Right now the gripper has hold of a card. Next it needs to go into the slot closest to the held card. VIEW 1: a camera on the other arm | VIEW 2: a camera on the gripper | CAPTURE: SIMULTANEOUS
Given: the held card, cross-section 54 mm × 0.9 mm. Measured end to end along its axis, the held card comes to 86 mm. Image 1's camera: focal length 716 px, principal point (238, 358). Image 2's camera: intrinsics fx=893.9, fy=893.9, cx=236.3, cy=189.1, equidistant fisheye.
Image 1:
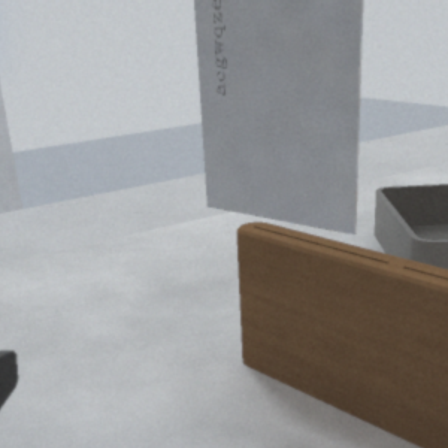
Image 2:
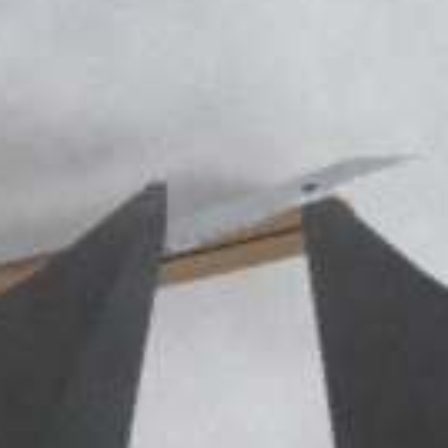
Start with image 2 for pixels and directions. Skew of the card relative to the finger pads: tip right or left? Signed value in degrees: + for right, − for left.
0

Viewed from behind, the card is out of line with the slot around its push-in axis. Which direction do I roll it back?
Clockwise

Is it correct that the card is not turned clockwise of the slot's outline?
Yes

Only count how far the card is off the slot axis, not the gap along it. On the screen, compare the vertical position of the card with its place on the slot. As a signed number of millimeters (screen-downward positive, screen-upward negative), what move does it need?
+11.7 mm

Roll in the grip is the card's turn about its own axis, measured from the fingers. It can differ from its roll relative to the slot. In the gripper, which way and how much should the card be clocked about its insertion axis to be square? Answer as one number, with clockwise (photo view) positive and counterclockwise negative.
21°

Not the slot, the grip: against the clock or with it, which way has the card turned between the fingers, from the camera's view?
against

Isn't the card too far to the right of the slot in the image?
Yes

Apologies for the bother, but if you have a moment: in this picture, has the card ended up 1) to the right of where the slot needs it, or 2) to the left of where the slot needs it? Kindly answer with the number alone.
1
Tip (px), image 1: (276, 219)
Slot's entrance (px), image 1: (315, 243)
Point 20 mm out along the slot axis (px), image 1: (315, 176)
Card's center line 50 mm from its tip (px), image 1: (272, 31)
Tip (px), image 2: (241, 199)
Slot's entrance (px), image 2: (228, 245)
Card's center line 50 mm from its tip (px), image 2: (243, 210)
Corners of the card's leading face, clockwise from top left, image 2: (140, 234), (341, 160), (343, 163), (142, 238)
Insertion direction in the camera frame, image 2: [0.00, -0.03, 1.00]
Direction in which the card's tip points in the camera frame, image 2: [0.00, -0.03, 1.00]
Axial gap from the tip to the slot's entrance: 8.5 mm
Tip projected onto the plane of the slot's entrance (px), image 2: (241, 198)
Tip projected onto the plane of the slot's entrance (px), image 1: (276, 248)

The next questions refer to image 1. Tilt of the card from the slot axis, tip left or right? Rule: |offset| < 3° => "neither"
neither
